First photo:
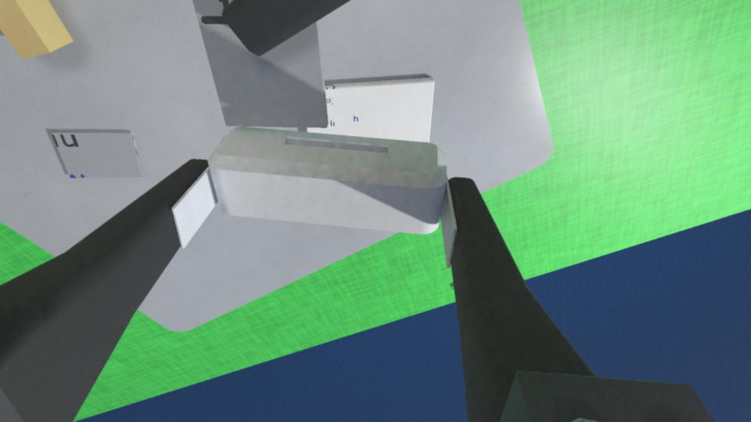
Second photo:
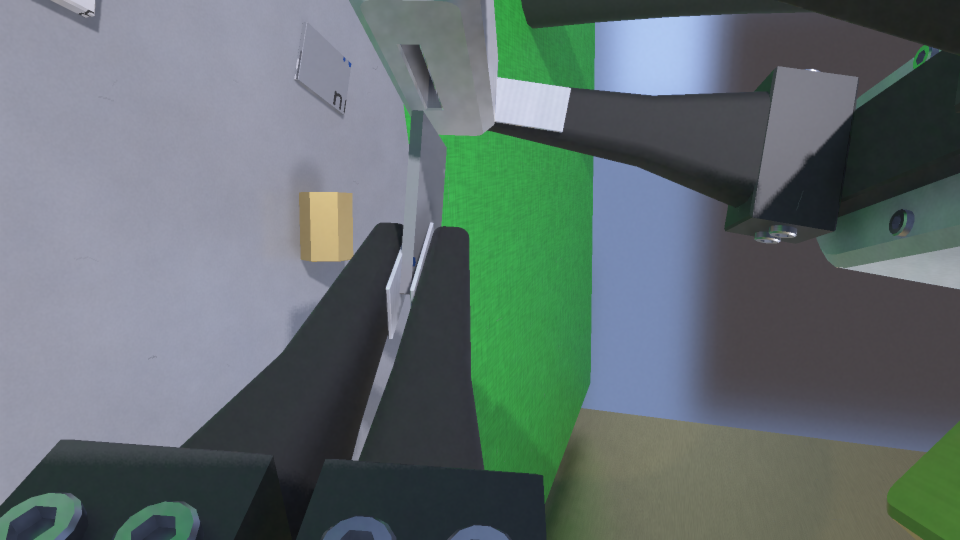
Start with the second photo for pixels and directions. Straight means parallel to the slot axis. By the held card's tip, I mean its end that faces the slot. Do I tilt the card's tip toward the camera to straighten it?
No.

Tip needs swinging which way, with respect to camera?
Away from the camera.

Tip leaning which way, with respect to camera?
Toward the camera.

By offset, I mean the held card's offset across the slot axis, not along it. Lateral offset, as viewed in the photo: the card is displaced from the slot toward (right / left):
Right

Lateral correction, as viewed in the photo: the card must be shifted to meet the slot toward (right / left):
Left

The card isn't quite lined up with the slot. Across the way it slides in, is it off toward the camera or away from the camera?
away

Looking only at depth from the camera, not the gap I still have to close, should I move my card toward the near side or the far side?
Toward the near side.
